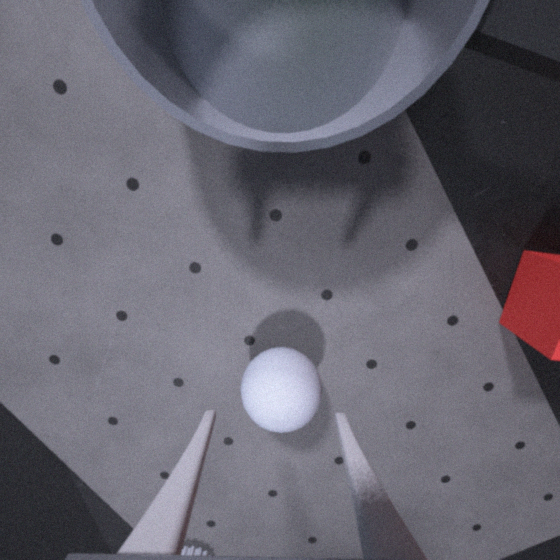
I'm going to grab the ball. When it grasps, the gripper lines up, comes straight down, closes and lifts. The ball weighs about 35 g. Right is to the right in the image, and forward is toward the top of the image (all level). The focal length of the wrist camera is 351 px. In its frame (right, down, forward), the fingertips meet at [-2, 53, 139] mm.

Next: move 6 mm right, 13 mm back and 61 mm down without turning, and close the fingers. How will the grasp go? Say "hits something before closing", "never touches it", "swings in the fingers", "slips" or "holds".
slips

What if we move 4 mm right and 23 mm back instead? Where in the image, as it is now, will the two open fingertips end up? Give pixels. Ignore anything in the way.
[228, 460] and [341, 462]

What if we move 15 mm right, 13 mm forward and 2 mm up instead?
[252, 389] and [377, 392]

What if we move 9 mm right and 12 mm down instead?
[242, 395] and [352, 397]

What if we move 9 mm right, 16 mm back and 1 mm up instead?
[239, 449] and [355, 451]

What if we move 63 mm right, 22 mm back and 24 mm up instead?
[387, 514] and [522, 516]

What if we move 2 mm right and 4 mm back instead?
[222, 422] and [340, 424]

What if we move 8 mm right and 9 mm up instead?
[232, 431] and [359, 433]

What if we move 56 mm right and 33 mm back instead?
[352, 480] and [463, 482]
